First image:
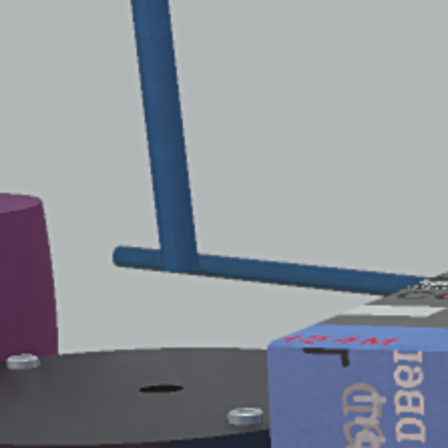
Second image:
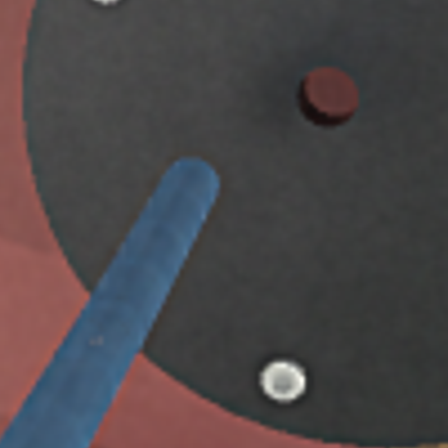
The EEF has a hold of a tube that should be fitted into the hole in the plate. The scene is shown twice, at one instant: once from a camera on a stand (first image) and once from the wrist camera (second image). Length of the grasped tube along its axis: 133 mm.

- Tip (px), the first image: (180, 267)
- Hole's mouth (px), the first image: (161, 389)
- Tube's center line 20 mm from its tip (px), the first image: (166, 148)
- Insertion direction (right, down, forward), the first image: [0.04, 0.99, 0.17]
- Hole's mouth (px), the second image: (327, 97)
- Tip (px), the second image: (190, 184)
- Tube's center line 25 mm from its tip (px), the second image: (144, 269)
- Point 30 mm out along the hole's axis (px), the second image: (267, 184)
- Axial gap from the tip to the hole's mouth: 18 mm
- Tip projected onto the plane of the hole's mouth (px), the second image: (233, 133)
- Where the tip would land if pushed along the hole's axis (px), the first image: (185, 375)
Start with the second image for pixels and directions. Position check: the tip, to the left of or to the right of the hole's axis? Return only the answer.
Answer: Left
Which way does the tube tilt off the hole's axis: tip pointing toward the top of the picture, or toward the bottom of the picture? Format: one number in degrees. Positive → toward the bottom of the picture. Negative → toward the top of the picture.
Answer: 0.8
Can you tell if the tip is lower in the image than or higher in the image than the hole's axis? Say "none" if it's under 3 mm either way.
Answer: Lower
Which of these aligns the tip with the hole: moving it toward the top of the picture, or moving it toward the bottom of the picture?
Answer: Up
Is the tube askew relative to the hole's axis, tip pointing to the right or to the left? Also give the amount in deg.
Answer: 6.0 deg left
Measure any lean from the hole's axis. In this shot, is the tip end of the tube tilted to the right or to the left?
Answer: It's tilted to the left.
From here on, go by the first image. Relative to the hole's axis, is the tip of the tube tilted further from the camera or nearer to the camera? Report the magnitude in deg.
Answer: 4.7 deg further
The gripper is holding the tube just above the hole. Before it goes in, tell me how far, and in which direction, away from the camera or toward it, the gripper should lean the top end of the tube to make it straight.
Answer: 4.7 degrees, away from the camera
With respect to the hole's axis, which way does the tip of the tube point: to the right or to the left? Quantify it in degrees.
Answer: 3.8 deg right
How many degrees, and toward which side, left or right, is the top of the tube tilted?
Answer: 3.8 degrees, left
